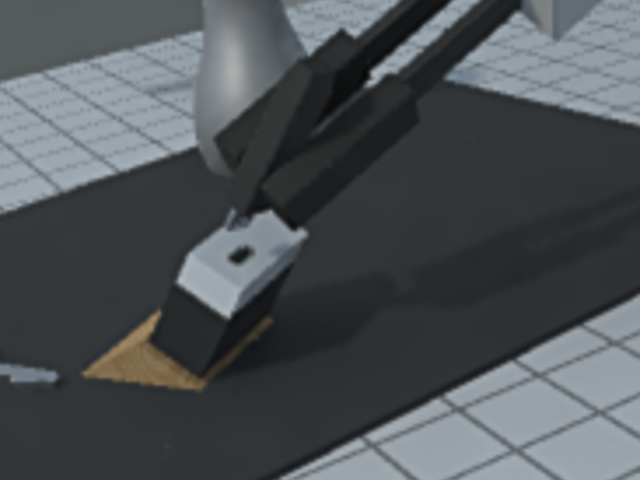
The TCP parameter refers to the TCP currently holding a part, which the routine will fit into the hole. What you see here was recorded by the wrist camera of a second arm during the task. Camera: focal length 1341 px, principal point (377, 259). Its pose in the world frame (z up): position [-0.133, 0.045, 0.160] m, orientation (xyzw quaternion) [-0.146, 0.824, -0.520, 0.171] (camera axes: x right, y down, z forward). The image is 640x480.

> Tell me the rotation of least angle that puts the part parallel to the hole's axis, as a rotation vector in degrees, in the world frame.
[-4, 0, -3]

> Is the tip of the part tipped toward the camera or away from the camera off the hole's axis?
toward

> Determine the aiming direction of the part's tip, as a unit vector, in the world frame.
[0.56, 0.08, -0.83]

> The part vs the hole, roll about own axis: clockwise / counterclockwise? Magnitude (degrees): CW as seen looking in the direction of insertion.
Hard to tell from this view: somewhere between 36 degrees clockwise and 5 degrees counterclockwise. A closer look or another angle would help.

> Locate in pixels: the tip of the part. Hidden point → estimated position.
(236, 226)

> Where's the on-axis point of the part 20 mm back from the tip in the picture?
(268, 162)

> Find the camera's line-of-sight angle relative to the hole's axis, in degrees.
52

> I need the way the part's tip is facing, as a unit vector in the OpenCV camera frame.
[-0.43, 0.75, 0.51]

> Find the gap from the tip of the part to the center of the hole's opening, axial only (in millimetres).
7

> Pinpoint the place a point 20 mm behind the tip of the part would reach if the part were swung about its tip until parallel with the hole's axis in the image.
(265, 165)

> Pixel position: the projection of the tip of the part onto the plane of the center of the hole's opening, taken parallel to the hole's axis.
(227, 246)

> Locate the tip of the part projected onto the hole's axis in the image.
(250, 235)
